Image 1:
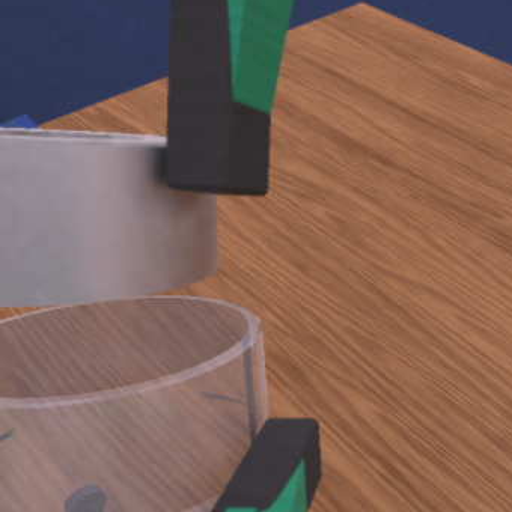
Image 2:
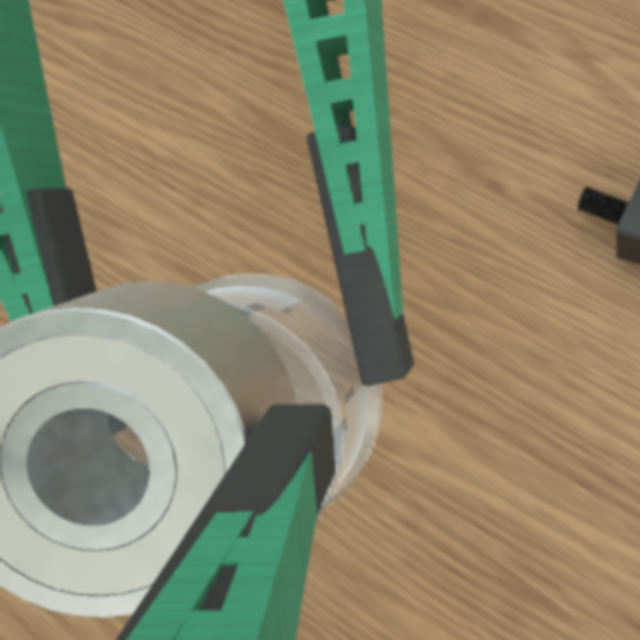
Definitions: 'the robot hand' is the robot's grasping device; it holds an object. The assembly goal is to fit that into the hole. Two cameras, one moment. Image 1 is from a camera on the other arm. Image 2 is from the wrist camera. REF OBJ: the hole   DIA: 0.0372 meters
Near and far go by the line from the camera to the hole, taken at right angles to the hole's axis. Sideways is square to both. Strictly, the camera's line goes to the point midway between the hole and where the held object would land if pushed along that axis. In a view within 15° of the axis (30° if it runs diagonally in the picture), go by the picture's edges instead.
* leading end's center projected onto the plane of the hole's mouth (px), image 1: (72, 356)
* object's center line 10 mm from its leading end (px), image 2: (118, 446)
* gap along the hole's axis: 11 mm
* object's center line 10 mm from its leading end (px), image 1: (53, 186)
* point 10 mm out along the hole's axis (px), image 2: (172, 462)
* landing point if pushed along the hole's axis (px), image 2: (196, 394)
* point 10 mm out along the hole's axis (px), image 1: (93, 266)
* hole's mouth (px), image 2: (202, 439)
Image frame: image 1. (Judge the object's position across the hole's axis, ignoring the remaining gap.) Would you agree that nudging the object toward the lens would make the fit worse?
Yes
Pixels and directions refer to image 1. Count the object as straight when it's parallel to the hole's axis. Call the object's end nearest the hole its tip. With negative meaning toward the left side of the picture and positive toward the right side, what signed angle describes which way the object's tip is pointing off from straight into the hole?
-4°
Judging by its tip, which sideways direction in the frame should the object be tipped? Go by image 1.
Right
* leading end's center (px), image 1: (58, 269)
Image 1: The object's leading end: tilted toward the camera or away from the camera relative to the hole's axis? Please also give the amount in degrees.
1° toward
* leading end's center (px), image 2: (159, 417)
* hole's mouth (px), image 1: (103, 338)
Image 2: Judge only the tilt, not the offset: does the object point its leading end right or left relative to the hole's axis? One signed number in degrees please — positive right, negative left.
2
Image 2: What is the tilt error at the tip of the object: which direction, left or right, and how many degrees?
Right, 2°
